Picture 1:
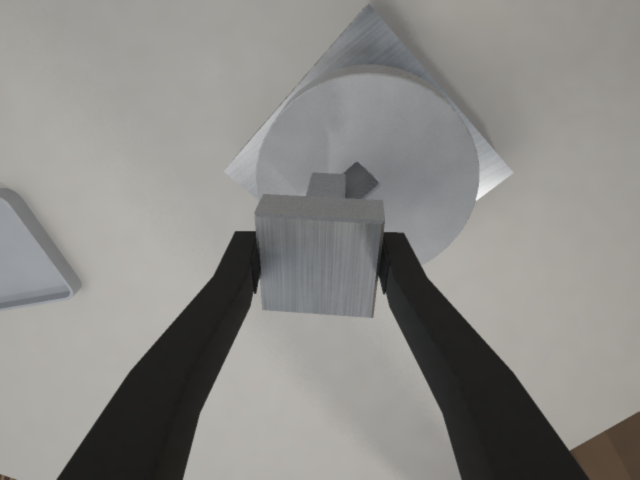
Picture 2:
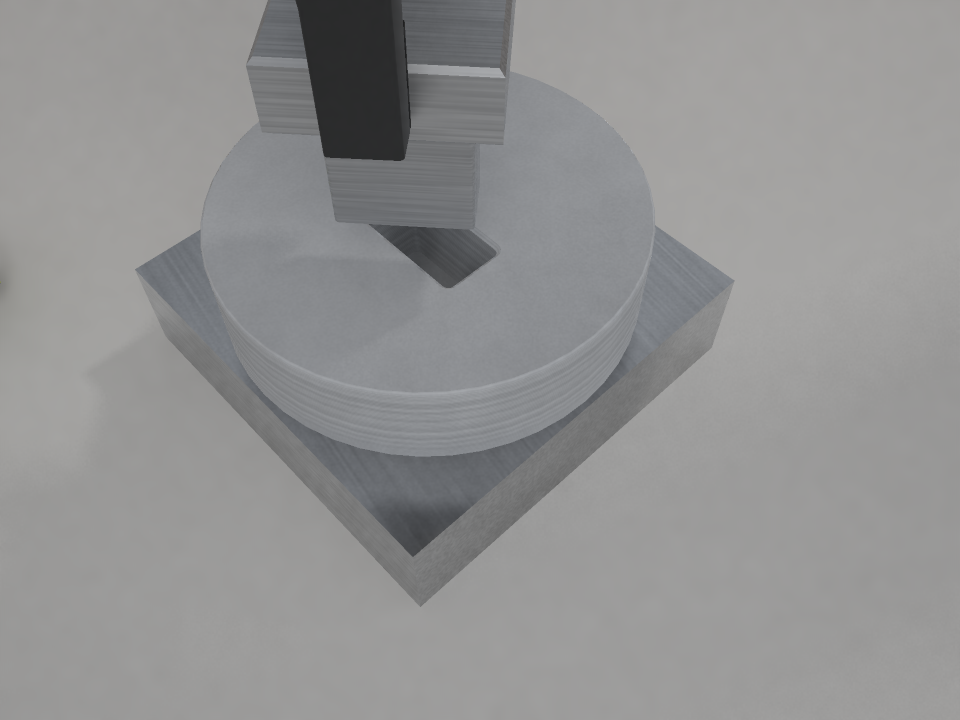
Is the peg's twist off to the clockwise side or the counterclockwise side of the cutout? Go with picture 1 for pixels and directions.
counterclockwise

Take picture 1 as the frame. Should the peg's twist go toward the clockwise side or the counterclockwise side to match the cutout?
clockwise

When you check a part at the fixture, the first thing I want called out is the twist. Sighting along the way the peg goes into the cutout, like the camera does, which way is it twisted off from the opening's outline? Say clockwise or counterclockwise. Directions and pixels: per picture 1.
counterclockwise

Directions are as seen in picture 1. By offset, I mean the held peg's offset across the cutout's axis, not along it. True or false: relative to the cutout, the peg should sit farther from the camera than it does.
True

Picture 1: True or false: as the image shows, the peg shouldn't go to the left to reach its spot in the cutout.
True
